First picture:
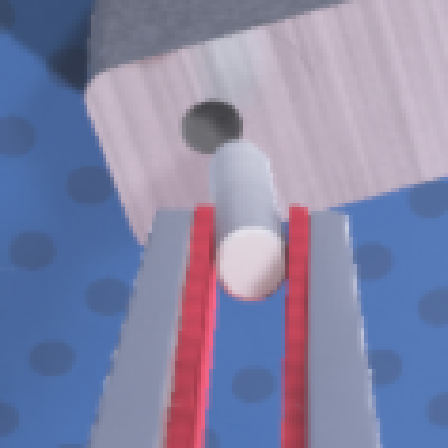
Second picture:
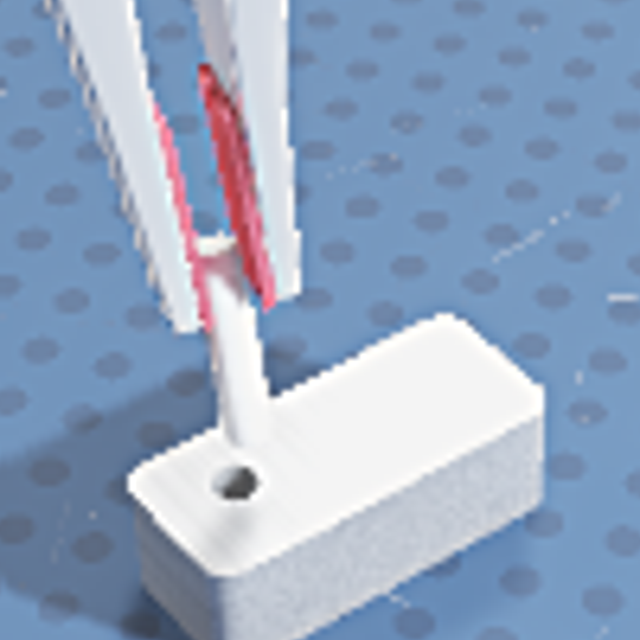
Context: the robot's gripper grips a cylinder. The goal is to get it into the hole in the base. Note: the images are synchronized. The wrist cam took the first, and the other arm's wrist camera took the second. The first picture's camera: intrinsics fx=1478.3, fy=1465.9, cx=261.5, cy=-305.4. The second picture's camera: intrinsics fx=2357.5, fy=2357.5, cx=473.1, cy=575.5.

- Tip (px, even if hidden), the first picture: (238, 169)
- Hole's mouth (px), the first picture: (211, 127)
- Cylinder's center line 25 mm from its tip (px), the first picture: (249, 247)
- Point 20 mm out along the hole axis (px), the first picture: (219, 238)
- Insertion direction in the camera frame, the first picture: [-0.07, -0.30, 0.95]
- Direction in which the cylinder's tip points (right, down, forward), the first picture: [-0.06, 0.03, 1.00]
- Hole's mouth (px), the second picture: (235, 482)
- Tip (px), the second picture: (250, 439)
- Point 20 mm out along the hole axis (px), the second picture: (226, 380)
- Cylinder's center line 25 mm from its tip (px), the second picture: (220, 276)
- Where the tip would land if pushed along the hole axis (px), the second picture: (253, 478)
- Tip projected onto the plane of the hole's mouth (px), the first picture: (234, 128)

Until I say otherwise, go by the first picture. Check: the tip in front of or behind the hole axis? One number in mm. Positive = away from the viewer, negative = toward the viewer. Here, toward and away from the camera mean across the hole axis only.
0.4

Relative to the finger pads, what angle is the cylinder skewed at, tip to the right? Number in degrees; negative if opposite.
-5

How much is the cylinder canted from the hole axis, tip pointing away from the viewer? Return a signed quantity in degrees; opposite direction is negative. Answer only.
19

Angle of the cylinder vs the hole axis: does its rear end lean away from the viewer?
No
